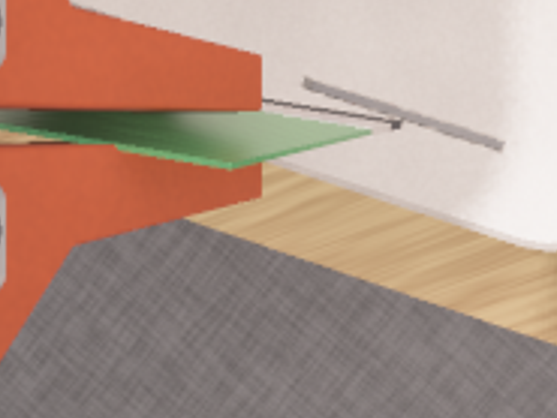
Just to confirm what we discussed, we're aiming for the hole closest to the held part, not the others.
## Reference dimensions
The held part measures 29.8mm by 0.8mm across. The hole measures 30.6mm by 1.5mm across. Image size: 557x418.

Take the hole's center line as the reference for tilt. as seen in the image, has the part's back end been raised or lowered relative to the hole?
it's been lowered.
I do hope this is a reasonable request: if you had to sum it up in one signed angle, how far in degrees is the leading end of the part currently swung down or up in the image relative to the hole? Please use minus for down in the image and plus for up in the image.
+4.5°
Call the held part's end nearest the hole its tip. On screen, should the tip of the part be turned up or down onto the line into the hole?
down
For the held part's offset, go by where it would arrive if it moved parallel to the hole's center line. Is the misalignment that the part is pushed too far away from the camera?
Yes
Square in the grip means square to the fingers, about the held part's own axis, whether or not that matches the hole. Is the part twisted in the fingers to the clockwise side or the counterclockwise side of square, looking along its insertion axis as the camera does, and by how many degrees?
the clockwise side, 9.1 degrees
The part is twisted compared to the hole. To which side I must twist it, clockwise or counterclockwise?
Clockwise
